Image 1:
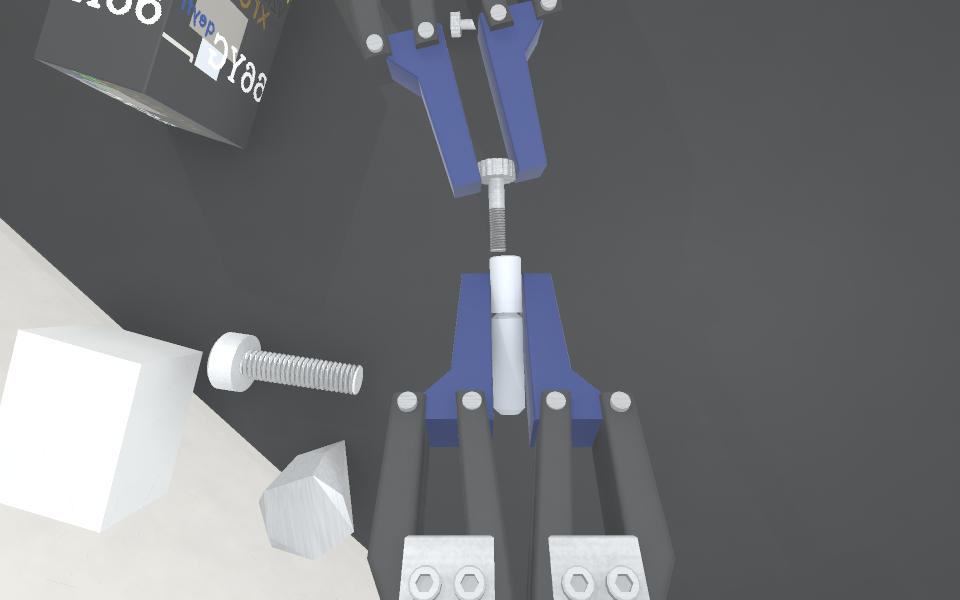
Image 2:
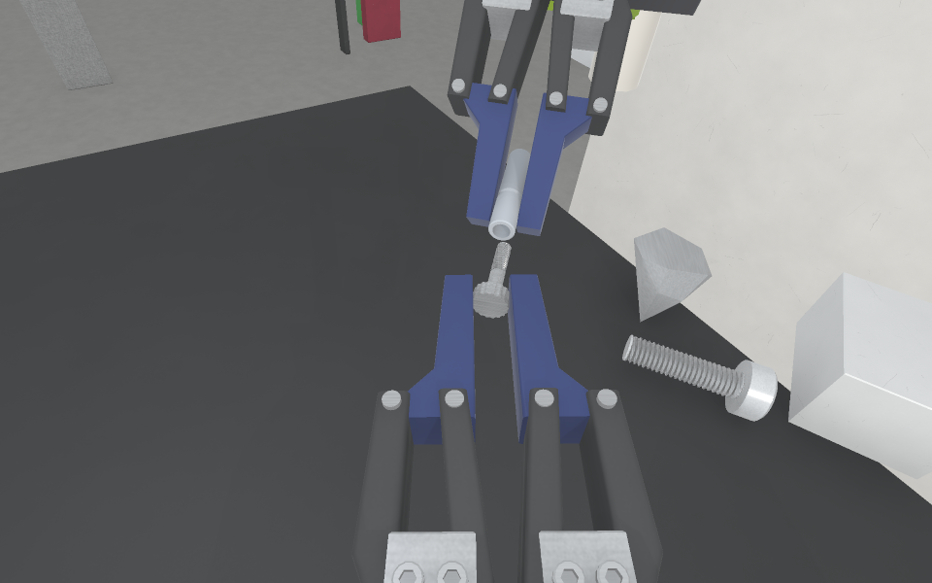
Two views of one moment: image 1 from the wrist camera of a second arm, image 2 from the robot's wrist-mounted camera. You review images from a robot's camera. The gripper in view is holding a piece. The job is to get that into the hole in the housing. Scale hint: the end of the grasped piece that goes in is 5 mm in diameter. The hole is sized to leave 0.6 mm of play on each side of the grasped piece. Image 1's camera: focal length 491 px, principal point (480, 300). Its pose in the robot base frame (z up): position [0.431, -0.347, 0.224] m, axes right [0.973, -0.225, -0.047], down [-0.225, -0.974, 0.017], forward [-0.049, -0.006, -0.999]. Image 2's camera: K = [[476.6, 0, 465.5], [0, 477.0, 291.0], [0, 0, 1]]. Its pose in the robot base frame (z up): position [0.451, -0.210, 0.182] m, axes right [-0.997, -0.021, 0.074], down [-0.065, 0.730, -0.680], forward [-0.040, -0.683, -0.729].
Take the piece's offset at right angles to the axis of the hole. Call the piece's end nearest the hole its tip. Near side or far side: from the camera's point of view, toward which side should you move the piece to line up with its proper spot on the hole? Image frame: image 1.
Near side
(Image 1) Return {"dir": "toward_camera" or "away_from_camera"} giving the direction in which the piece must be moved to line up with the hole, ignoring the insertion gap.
{"dir": "toward_camera"}
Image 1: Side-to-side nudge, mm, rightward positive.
2.0 mm
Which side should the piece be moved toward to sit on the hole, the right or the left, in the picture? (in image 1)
right
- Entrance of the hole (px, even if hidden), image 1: (505, 257)
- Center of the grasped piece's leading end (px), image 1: (498, 251)
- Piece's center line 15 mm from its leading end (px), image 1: (496, 202)
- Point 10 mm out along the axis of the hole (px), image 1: (504, 223)
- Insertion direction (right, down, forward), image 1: [0.03, 1.00, -0.04]
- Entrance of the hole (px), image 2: (501, 231)
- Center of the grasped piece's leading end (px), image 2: (504, 247)
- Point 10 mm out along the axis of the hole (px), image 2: (496, 251)
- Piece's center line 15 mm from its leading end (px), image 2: (496, 278)
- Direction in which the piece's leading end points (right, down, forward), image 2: [0.22, -0.74, 0.64]
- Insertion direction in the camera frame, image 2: [0.22, -0.74, 0.64]
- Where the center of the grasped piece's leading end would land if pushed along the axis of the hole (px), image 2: (505, 242)
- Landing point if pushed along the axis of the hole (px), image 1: (498, 259)
